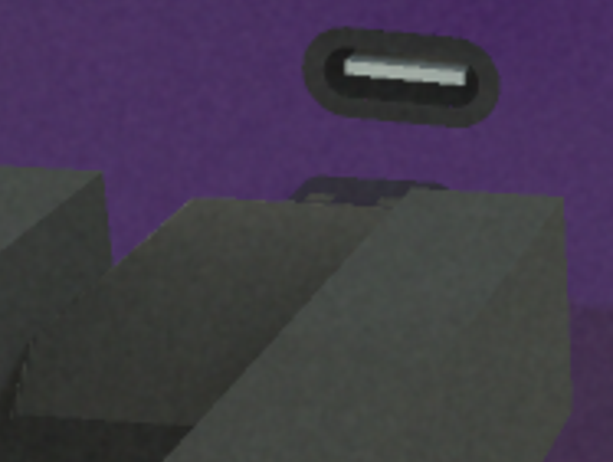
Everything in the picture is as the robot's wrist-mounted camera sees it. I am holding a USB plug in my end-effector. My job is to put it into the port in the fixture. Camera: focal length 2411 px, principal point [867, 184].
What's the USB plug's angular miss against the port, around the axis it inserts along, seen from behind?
4 degrees counterclockwise

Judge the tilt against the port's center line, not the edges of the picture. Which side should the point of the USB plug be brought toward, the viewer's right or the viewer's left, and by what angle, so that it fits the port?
The viewer's left, 3°

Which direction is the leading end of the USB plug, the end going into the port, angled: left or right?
right

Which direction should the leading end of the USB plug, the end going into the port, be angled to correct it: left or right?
left

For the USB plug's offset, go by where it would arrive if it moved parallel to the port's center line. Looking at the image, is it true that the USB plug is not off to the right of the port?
No

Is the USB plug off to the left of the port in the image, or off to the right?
It's off to the right.

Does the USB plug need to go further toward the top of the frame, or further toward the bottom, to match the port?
Further toward the top
